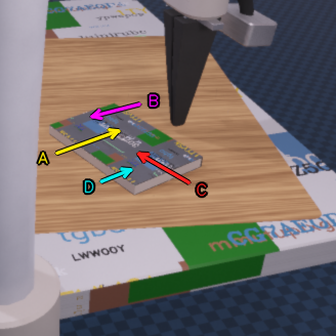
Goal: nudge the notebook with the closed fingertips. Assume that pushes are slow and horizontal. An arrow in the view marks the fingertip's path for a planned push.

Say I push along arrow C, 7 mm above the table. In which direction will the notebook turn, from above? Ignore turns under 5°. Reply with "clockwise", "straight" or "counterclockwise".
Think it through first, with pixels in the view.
The push goes from (188, 182) to (139, 153).
In the view, it goes mostly left.
The center of mass is at (123, 145).
The push's line passes through the center of mass.
Pushing left, through the center of mass, slides it with almost no turn.
Answer: straight
